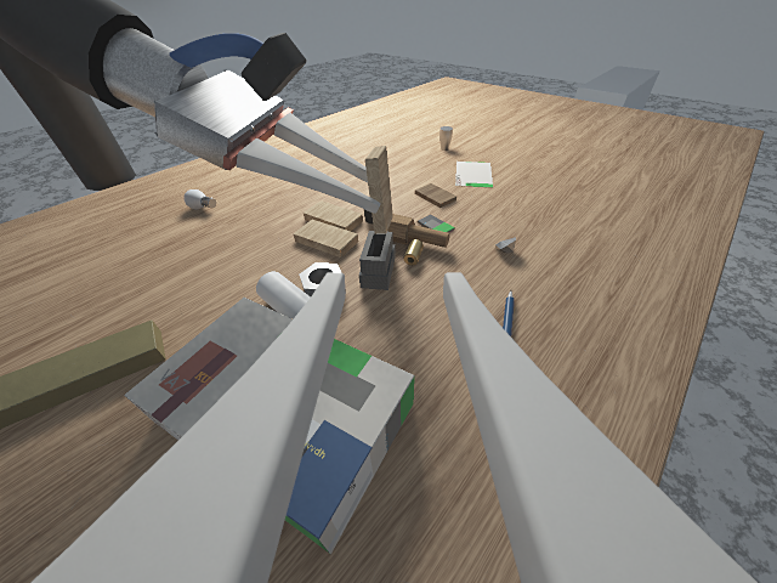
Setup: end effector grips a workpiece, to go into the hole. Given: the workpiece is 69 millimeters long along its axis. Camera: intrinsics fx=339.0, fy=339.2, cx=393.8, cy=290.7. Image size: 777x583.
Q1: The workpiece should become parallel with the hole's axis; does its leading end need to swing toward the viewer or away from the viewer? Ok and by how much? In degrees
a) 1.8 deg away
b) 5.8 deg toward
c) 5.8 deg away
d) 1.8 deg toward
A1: c

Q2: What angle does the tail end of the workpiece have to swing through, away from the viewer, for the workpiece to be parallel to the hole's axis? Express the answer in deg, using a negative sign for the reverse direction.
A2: -5.8

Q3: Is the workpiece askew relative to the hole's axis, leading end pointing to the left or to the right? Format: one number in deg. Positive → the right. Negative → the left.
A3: 3.2

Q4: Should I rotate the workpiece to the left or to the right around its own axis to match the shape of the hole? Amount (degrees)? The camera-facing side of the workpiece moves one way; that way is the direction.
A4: Right, 2.4 deg

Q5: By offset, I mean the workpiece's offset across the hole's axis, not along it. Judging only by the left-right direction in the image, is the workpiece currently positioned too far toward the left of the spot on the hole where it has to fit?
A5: No

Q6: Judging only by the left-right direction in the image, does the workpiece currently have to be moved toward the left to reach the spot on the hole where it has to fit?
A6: Yes

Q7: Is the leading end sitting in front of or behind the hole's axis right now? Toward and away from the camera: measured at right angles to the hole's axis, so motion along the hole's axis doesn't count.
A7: Behind

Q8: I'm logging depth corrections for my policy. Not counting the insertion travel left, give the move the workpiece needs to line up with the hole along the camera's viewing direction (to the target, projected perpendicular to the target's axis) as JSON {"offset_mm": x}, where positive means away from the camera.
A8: {"offset_mm": -7}
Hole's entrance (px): (376, 245)
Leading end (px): (384, 225)
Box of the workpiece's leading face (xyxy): [375, 217, 392, 234]
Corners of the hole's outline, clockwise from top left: (373, 233), (386, 234), (380, 257), (366, 256)
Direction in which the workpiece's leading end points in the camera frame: [0.08, 0.78, 0.62]
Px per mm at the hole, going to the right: 1.0
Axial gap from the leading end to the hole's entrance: 18 mm
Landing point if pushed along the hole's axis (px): (384, 240)
